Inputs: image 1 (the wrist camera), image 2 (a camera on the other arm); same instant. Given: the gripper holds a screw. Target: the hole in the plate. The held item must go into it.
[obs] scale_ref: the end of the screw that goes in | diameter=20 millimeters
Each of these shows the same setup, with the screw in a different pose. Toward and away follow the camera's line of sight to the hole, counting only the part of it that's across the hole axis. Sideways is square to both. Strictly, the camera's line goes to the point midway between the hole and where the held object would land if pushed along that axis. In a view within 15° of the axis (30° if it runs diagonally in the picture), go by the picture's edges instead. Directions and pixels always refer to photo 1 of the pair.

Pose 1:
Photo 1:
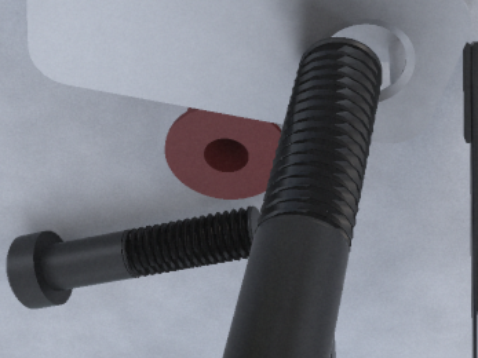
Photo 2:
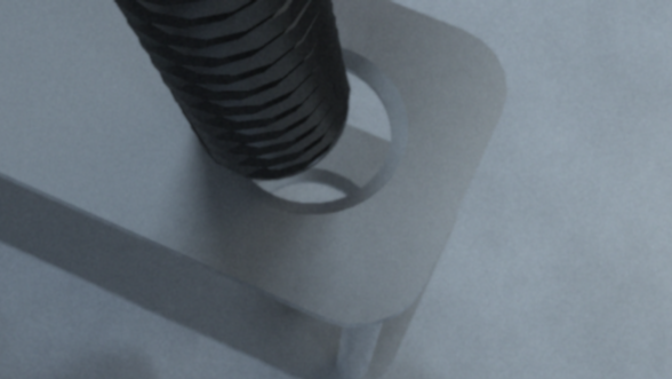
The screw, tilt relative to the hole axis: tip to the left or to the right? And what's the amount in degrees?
9 degrees right
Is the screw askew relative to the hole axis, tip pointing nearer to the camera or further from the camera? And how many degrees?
5 degrees nearer
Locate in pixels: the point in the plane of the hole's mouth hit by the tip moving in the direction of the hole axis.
[341, 63]

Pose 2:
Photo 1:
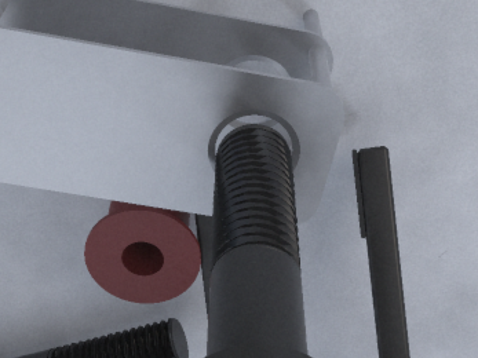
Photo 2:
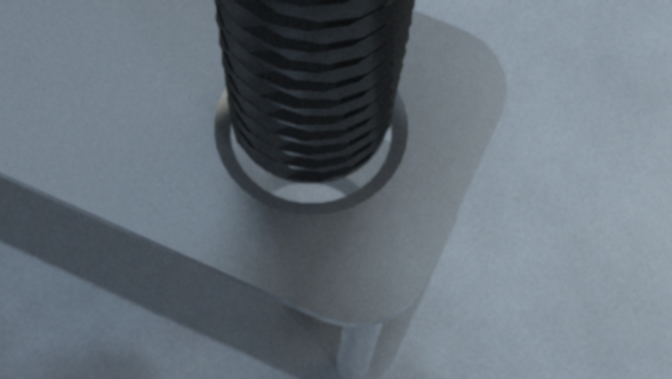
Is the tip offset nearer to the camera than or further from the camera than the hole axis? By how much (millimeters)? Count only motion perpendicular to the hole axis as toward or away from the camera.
0.1 mm nearer
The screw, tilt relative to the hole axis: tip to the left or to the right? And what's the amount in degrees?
0 degrees
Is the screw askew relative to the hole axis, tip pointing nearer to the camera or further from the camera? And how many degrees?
1 degree nearer
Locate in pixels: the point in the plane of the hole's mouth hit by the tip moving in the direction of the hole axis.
[253, 151]

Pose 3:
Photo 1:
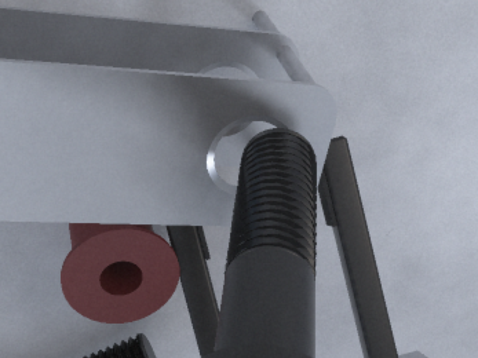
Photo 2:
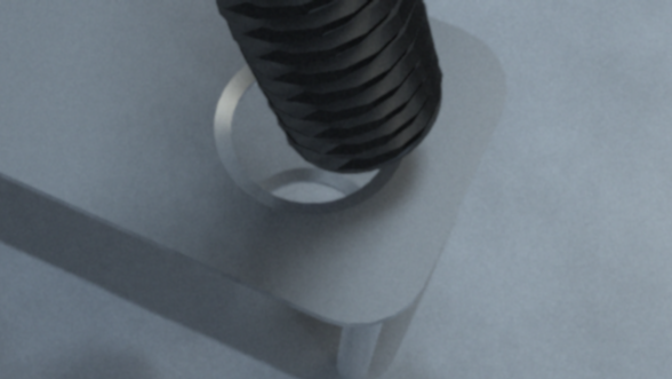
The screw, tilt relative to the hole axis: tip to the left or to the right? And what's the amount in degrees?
16 degrees right
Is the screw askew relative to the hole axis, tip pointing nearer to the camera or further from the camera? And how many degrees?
8 degrees further
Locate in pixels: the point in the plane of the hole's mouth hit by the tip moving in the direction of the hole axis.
[273, 150]
